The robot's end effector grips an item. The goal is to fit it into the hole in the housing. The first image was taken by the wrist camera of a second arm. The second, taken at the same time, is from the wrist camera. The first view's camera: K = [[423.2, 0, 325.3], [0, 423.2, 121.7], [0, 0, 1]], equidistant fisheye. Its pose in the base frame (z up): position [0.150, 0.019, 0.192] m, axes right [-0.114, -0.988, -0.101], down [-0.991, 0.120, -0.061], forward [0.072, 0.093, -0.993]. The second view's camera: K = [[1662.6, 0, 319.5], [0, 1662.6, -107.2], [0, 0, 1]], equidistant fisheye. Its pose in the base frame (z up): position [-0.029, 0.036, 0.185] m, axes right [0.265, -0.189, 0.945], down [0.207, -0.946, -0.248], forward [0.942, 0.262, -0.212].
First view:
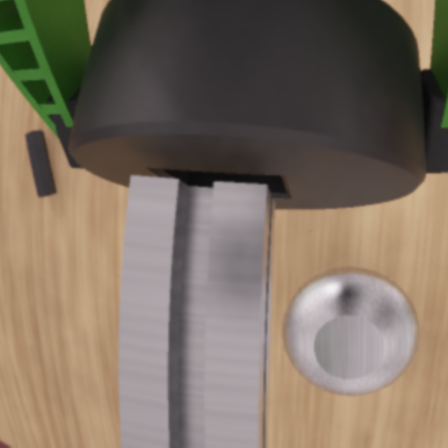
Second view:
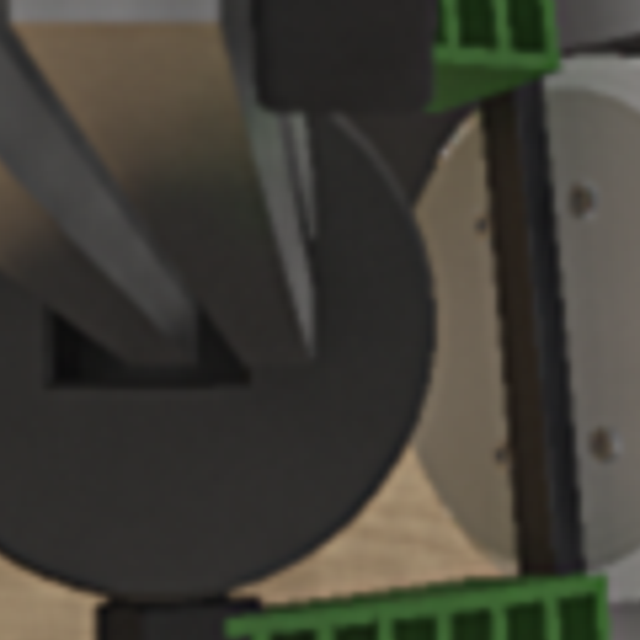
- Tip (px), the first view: [210, 192]
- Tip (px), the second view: [221, 275]
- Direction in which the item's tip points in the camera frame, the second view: [0.02, 0.37, 0.93]
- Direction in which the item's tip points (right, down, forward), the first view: [0.03, -0.95, 0.32]
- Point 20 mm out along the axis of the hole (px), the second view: [122, 257]

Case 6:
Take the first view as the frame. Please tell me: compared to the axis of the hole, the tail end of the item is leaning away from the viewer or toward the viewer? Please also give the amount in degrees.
0 degrees
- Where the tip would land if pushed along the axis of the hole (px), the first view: [212, 175]
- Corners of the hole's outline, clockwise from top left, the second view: [53, 194], [239, 192], [242, 379], [51, 380]
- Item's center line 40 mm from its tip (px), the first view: [202, 430]
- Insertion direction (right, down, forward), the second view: [0.01, 0.37, 0.93]
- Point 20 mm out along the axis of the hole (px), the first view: [219, 295]
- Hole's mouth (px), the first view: [226, 185]
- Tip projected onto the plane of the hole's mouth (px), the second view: [223, 279]
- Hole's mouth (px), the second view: [145, 286]

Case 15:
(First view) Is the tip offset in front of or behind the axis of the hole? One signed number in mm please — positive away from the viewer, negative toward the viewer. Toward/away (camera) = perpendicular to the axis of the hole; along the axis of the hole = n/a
-8.3

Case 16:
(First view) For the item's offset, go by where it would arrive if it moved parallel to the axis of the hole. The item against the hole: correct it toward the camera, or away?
away
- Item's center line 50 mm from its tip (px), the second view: [172, 183]

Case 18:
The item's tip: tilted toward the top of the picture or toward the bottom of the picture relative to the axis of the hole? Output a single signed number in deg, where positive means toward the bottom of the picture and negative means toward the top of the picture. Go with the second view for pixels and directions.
0
